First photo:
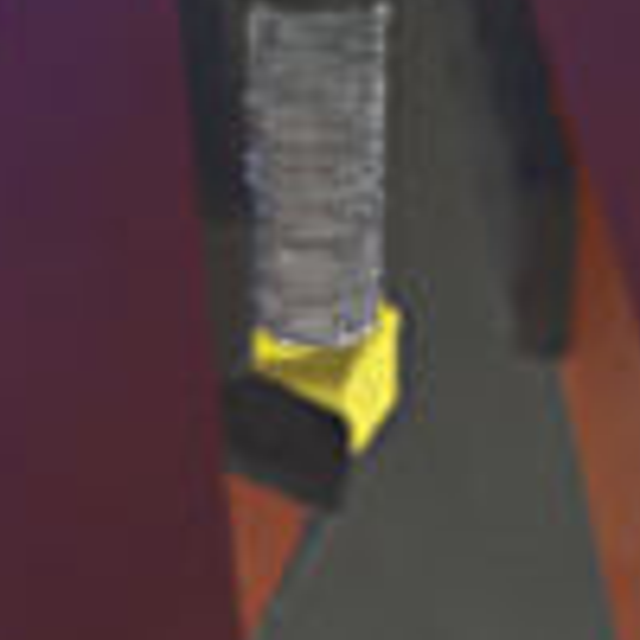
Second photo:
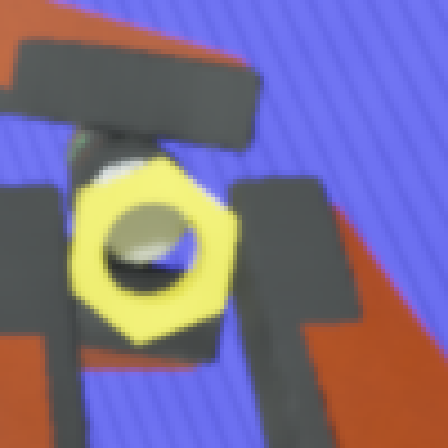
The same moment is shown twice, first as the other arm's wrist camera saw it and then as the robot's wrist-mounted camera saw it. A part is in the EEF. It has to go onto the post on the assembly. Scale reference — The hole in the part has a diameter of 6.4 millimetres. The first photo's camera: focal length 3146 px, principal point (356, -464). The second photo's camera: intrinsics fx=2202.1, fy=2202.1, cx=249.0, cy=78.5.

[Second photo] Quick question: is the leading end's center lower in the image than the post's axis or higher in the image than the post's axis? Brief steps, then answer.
Leading end at (146, 245), post at (140, 215)
Gap along the axis ≈ 0.4 mm
Pushed straight on, it lands at (146, 245)
Its miss has a component of 29.6 px down in the image
Scale that way ≈ 15.77 px/mm
Offset = 29.6 / 15.77 = 1.9 mm
=> Lower

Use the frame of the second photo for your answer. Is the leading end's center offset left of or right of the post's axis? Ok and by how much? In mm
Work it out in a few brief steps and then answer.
Leading end at (146, 245), post at (140, 215)
Gap along the axis ≈ 0.4 mm
Pushed straight on, it lands at (146, 245)
Its miss has a component of 5.5 px right
Scale that way ≈ 15.77 px/mm
Offset = 5.5 / 15.77 = 0.3 mm
=> Right, 0.3 mm

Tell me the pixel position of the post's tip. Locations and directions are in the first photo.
(314, 313)

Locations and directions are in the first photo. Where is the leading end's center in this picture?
(272, 313)

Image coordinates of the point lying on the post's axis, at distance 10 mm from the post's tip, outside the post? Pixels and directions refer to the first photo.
(312, 497)

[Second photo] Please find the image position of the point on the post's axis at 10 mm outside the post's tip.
(146, 225)

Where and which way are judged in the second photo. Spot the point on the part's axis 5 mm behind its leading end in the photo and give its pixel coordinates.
(153, 252)

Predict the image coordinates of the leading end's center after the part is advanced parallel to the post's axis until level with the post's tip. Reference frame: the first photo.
(272, 307)
